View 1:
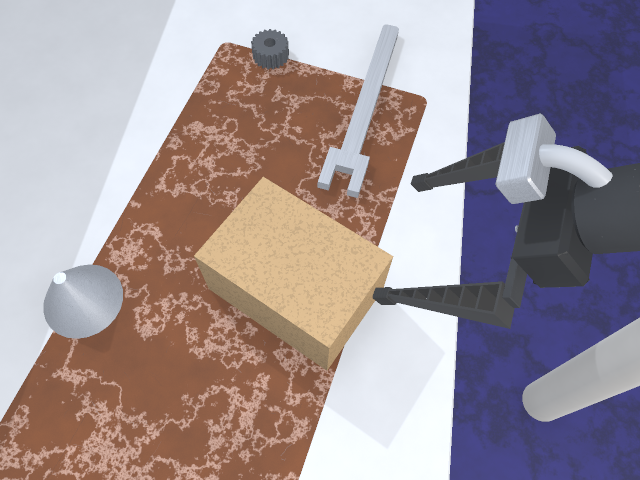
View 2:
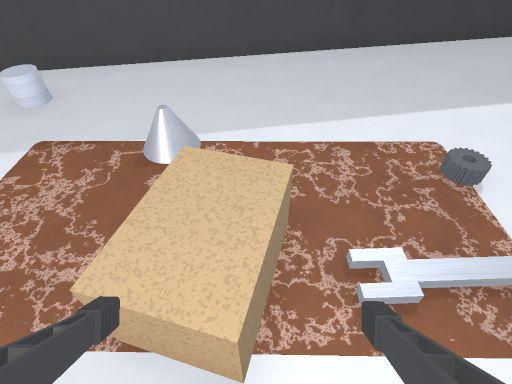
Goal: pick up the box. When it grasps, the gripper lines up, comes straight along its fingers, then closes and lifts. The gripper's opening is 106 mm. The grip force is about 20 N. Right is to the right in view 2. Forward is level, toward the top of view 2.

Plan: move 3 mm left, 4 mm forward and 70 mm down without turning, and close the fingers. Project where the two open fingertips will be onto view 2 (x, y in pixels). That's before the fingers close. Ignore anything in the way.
(155, 352) and (326, 356)

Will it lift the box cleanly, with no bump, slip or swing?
No

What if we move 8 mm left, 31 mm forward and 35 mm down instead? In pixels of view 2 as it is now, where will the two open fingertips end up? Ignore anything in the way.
(144, 284) and (320, 287)

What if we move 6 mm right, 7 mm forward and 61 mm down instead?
(167, 341) and (342, 345)
